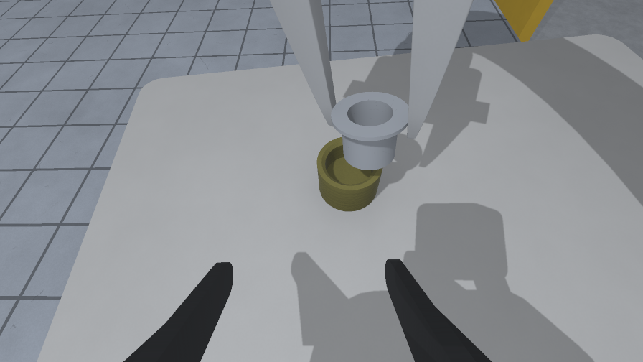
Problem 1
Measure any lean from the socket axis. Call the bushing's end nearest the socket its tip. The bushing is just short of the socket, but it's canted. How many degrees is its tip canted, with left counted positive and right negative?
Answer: -5°
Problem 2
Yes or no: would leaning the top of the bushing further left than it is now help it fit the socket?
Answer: no
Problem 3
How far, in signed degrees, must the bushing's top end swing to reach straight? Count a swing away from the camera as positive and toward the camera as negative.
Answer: -10°
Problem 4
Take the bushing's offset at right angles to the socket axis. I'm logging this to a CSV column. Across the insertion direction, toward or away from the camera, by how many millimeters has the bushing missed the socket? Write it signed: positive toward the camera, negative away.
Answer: 2
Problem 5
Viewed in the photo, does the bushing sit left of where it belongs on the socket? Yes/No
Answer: No
